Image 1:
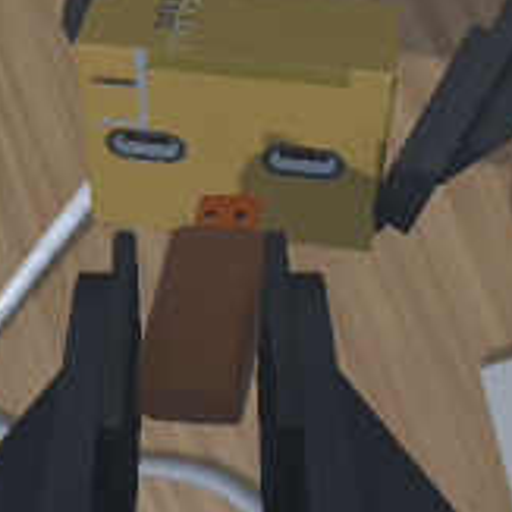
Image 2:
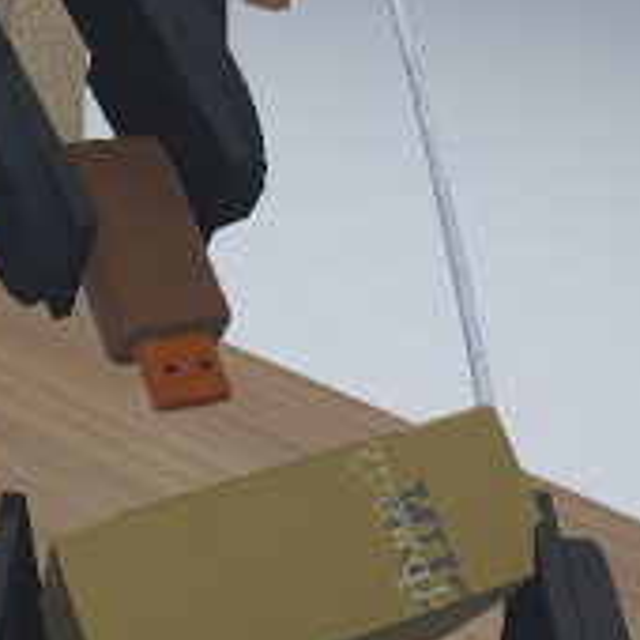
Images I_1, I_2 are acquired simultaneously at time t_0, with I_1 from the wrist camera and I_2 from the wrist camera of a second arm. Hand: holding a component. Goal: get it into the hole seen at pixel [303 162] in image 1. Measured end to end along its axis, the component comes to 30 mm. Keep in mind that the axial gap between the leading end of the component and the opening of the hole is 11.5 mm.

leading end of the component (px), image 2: (194, 403)
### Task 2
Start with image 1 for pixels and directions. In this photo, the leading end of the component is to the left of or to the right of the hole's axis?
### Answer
left
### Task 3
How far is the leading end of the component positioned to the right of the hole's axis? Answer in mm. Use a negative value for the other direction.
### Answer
-8.3
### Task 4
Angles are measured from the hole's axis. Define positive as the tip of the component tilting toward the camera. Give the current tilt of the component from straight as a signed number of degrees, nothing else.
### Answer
5
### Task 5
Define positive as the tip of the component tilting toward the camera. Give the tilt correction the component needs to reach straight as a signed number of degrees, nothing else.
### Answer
-5
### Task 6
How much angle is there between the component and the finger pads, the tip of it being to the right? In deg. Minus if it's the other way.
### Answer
10
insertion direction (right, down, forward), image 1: [0.18, -0.68, 0.71]
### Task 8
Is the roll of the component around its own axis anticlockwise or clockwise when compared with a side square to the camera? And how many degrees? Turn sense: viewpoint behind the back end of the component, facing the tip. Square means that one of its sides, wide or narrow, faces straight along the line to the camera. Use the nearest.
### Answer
18 deg anticlockwise
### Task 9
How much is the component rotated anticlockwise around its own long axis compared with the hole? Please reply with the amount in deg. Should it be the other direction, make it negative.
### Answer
10
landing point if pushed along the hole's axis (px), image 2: (236, 513)
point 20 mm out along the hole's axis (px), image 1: (287, 274)
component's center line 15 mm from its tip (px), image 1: (210, 297)
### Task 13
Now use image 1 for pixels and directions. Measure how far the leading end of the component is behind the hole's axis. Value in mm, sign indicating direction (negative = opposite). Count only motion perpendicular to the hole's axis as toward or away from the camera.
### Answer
-2.4
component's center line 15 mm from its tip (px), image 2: (146, 274)
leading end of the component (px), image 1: (231, 200)
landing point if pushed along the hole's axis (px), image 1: (243, 139)
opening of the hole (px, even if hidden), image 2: (150, 547)
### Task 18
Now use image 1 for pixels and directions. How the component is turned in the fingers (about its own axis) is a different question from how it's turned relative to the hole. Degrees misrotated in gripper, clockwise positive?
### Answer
-12°
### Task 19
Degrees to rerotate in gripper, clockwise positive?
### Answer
+12°
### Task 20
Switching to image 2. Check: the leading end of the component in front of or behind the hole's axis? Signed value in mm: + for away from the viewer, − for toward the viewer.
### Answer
-1.0
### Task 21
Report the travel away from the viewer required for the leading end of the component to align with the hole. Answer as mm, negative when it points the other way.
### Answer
1.0
